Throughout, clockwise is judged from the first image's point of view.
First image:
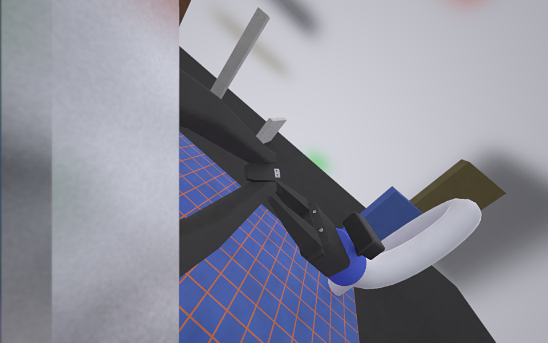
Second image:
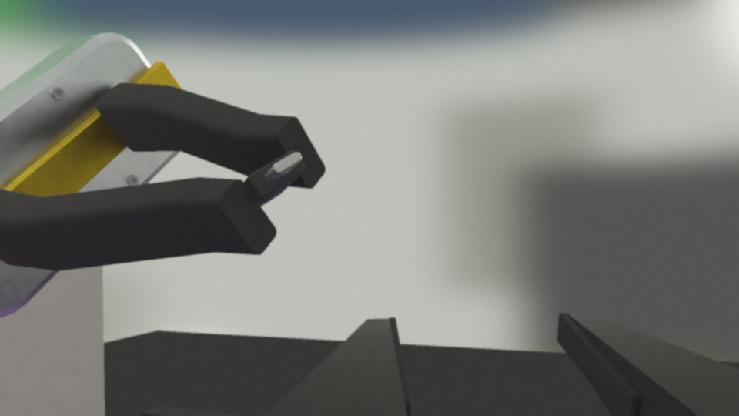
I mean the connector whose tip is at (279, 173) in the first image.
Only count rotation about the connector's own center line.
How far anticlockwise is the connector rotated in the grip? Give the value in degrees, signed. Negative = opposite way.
17
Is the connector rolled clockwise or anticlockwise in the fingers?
Anticlockwise
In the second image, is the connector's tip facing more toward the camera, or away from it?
Toward
